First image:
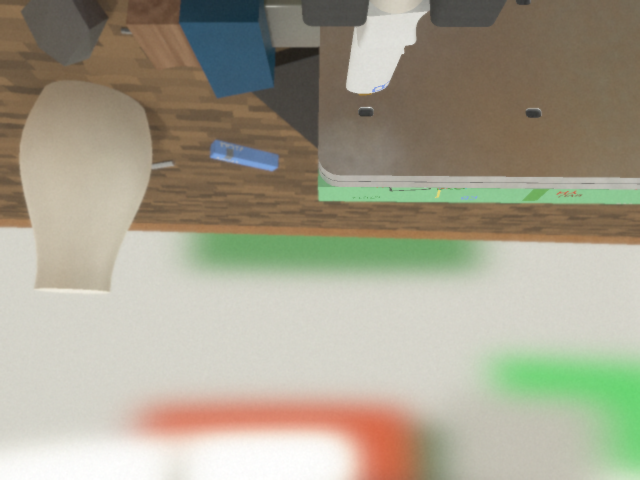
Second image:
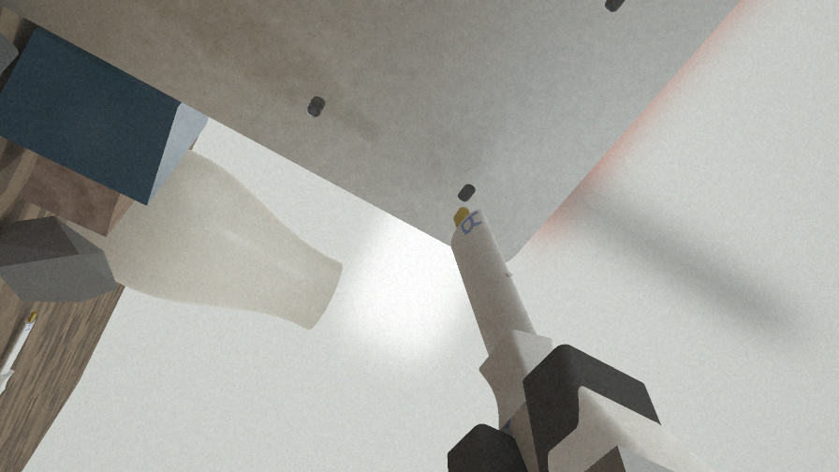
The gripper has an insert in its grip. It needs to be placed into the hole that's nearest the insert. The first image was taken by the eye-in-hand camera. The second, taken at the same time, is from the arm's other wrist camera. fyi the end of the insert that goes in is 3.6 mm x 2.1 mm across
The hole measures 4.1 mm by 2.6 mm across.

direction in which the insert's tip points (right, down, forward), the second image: [-0.18, -0.63, 0.76]
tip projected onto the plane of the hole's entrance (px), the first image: (362, 107)
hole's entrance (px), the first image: (366, 111)

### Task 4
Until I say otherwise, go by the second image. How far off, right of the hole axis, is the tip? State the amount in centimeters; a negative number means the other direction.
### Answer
-0.16

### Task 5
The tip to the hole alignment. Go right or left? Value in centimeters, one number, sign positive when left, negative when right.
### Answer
-0.16

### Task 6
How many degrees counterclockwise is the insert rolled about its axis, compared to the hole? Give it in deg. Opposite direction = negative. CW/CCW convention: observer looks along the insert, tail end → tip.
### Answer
+5

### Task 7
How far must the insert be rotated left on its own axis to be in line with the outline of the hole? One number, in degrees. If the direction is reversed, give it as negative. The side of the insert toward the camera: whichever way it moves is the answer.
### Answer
-5

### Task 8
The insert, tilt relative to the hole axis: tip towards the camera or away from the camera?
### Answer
towards
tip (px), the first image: (365, 91)
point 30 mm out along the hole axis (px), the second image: (477, 280)

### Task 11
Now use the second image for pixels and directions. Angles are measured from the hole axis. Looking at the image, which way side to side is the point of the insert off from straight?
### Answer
Left

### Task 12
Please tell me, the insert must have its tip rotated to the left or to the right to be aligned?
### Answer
To the right.
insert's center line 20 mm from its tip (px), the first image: (374, 59)
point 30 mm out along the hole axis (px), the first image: (380, 39)
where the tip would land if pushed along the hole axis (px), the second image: (458, 193)
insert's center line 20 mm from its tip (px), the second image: (487, 284)
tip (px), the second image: (460, 214)
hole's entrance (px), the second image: (466, 193)

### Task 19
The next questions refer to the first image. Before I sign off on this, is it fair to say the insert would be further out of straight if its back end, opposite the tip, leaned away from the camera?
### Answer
No

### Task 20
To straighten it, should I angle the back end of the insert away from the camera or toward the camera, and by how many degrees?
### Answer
Away from the camera, 12 degrees
